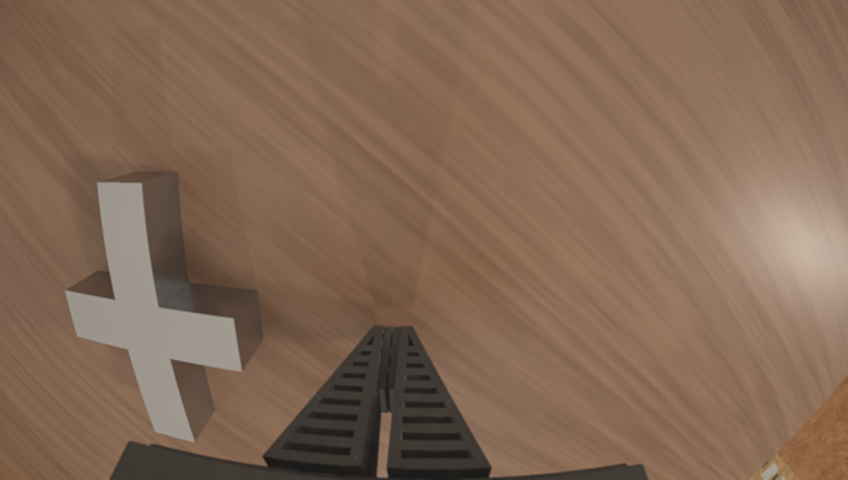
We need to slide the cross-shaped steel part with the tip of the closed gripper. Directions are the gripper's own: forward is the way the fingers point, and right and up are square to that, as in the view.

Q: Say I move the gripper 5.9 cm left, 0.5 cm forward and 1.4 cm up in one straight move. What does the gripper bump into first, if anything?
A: The cross-shaped steel part

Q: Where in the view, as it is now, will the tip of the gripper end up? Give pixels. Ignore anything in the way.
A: (220, 289)

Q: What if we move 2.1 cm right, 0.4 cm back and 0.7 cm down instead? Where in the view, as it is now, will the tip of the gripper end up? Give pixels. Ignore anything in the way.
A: (457, 362)

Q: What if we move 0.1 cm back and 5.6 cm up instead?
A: (385, 171)

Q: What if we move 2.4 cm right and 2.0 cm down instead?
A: (463, 380)

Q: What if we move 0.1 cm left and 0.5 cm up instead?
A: (388, 326)

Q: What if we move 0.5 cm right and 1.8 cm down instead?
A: (411, 377)

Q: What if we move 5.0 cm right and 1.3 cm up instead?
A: (554, 308)
